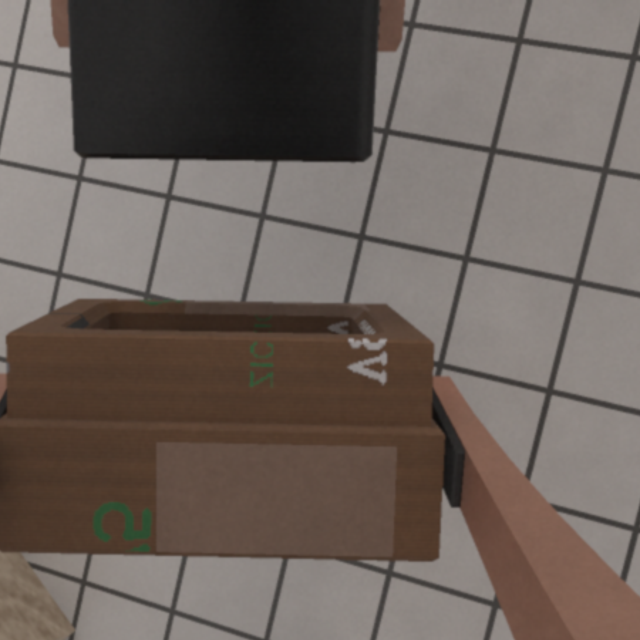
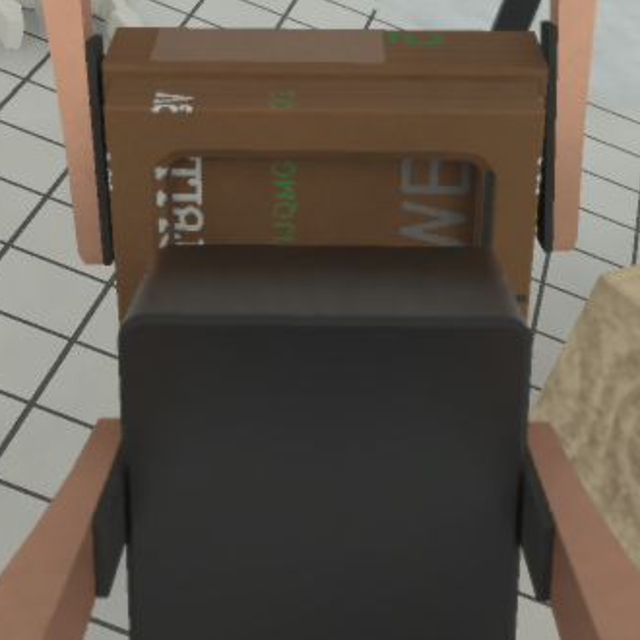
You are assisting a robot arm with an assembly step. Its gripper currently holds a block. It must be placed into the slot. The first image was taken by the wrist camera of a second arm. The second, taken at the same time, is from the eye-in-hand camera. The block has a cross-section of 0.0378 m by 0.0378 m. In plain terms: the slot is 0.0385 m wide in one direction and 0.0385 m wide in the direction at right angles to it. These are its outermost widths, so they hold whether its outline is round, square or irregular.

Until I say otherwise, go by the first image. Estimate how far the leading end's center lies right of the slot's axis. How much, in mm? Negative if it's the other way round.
-0.3

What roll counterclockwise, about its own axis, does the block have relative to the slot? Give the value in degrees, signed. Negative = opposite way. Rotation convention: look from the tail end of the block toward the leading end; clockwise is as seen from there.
0

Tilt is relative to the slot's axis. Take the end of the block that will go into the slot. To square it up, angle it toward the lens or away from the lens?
Toward the lens

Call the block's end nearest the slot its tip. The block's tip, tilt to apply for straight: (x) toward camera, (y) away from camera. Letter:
x
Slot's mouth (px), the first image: (226, 315)
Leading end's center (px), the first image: (227, 139)
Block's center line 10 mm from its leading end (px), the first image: (227, 65)
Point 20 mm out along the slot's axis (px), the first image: (228, 174)
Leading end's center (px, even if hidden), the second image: (324, 409)
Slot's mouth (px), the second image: (323, 308)
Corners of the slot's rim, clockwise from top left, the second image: (162, 161), (485, 164), (467, 439), (176, 437)
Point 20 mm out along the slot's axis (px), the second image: (322, 386)
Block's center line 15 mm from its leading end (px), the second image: (324, 456)
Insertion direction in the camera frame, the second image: [0.00, -0.53, 0.85]
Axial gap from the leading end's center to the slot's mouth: 24.8 mm
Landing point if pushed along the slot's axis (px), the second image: (325, 309)
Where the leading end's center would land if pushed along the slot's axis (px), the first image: (224, 315)
